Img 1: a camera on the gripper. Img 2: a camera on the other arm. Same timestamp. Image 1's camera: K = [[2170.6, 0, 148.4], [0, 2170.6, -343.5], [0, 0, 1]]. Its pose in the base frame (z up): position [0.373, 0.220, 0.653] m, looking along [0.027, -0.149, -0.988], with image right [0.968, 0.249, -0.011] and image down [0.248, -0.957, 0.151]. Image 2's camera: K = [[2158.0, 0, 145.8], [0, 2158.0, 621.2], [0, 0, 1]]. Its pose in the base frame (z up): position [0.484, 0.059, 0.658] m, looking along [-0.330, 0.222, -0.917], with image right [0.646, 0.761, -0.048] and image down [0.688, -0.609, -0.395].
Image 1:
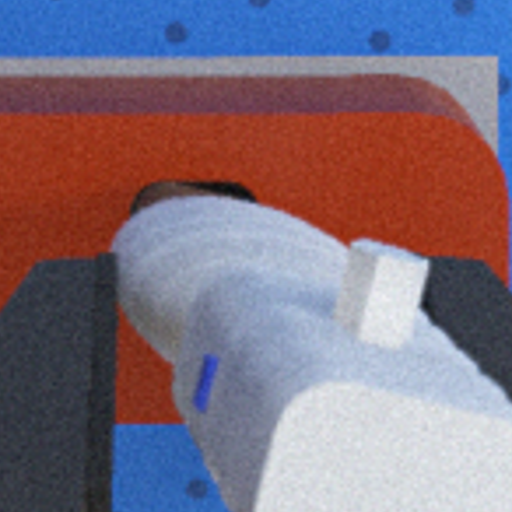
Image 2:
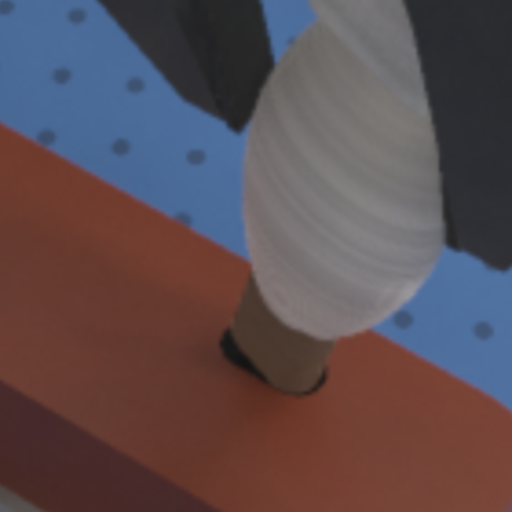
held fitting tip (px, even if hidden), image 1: (195, 219)
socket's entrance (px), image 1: (195, 215)
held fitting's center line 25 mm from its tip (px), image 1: (242, 283)
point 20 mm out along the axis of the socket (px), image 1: (197, 272)
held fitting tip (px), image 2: (274, 353)
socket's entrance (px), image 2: (273, 358)
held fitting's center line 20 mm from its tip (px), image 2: (321, 240)
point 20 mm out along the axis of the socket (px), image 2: (292, 234)
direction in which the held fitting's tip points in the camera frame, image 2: [-0.19, 0.45, 0.87]
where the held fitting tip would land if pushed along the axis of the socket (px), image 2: (273, 358)
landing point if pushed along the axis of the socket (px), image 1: (195, 216)

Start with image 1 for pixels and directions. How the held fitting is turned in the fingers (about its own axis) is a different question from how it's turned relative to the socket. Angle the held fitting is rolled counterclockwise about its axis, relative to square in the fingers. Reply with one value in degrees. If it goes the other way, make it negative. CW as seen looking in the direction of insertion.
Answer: -16

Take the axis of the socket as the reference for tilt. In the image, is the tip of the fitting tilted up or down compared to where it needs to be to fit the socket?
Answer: down

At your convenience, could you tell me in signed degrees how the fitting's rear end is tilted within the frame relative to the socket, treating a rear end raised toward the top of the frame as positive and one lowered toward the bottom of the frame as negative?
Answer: +2°

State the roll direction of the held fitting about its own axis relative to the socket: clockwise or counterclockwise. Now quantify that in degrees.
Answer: clockwise, 16°

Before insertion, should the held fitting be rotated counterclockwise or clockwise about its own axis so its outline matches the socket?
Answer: counterclockwise

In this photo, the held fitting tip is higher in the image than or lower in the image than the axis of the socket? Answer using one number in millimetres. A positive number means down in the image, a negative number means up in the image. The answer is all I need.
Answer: 0.1
